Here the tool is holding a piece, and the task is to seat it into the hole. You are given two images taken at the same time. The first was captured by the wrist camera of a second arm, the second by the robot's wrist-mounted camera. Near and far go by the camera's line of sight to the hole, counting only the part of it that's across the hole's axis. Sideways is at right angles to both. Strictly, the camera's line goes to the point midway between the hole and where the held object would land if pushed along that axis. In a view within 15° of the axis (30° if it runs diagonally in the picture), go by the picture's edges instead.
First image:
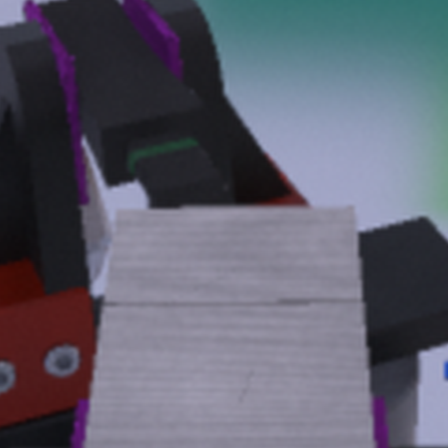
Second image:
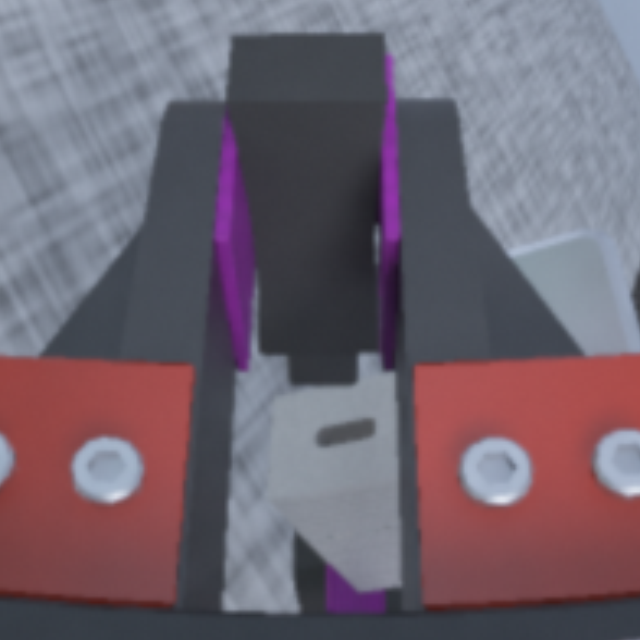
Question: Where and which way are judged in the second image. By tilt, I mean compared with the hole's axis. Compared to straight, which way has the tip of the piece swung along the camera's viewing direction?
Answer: Away from the camera
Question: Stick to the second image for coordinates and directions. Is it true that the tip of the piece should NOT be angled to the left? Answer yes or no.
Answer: yes
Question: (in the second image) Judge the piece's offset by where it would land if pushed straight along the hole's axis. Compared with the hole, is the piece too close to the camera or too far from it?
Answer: Too close
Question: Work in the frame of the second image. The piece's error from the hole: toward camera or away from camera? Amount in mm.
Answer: Toward camera, 6 mm.
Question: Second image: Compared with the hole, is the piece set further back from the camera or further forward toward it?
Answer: Further forward
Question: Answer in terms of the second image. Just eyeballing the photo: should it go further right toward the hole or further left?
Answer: It should go further left.
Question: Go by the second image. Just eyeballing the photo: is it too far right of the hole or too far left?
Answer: It's too far right.
